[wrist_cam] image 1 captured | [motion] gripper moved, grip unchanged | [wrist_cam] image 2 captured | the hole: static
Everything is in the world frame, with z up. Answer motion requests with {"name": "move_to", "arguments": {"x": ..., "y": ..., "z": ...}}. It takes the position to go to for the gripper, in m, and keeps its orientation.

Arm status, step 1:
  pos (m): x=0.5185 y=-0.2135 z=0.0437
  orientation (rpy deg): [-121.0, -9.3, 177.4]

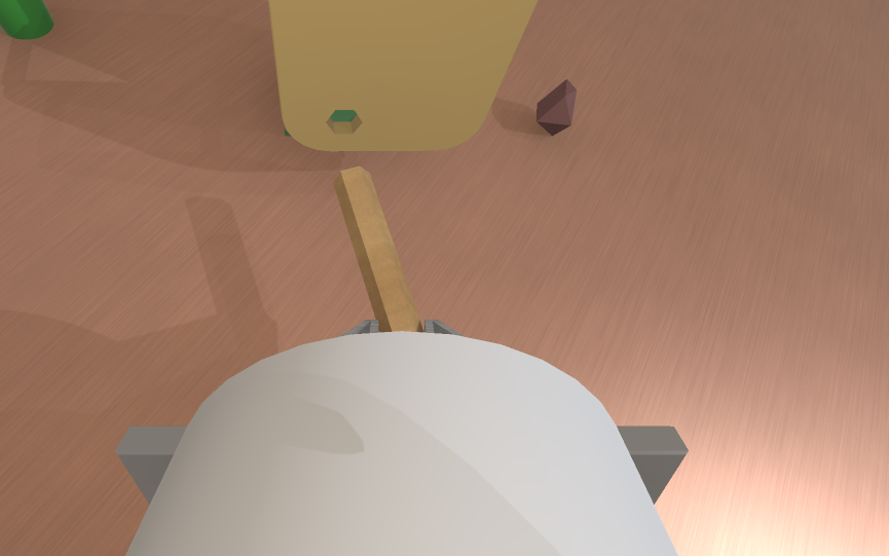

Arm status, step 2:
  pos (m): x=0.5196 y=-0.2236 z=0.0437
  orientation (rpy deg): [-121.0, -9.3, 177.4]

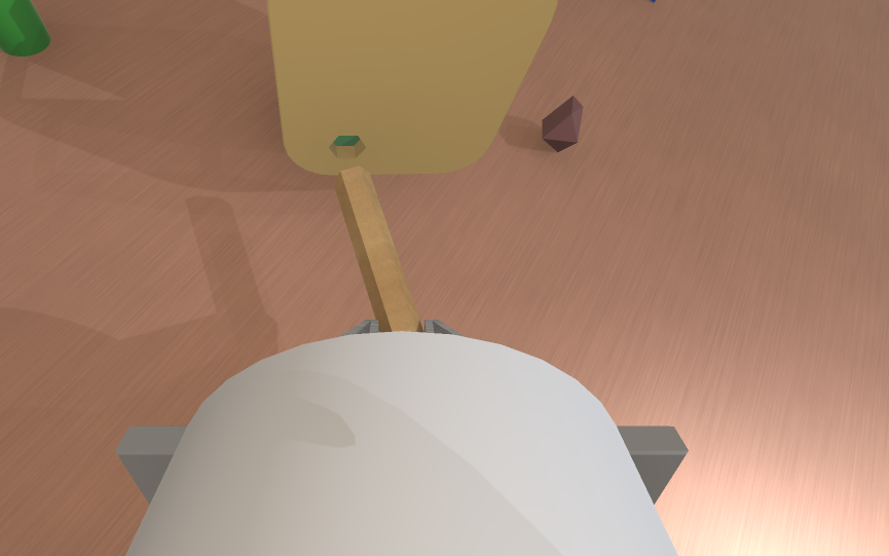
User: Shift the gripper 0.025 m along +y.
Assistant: {"name": "move_to", "arguments": {"x": 0.5196, "y": -0.1986, "z": 0.0437}}
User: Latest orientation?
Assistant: [-121.0, -9.3, 177.4]
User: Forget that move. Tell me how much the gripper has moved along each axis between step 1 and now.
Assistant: x=0.0011 y=-0.0101 z=0.0000
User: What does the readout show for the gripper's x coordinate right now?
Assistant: 0.5196 m
